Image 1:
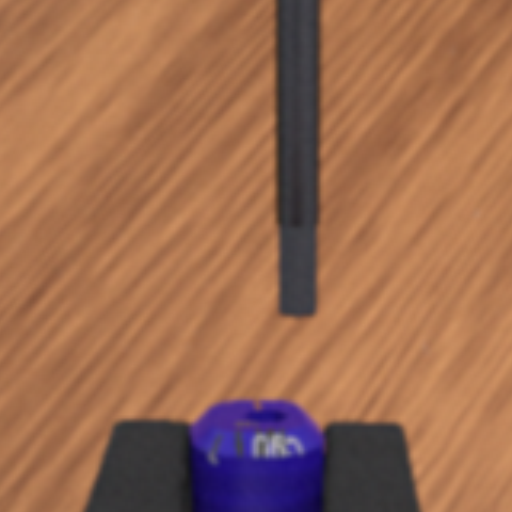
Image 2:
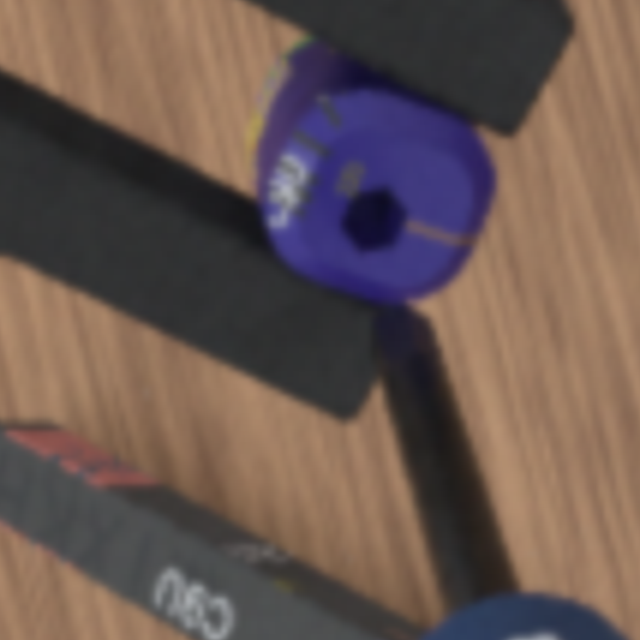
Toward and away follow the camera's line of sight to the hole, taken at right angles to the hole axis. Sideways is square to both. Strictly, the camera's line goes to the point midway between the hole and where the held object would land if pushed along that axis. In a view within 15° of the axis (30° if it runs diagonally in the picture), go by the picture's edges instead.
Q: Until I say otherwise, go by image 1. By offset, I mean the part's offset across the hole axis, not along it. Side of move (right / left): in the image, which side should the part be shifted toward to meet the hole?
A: Left

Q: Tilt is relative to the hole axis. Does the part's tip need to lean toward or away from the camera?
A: It needs to lean toward the camera.

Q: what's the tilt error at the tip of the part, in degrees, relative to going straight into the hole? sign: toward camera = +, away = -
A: -2°

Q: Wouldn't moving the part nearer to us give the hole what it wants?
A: Yes

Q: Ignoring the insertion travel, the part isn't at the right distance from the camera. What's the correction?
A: Bring it closer to the camera.

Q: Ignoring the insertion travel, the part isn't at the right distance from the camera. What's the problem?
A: It's too far from the camera.
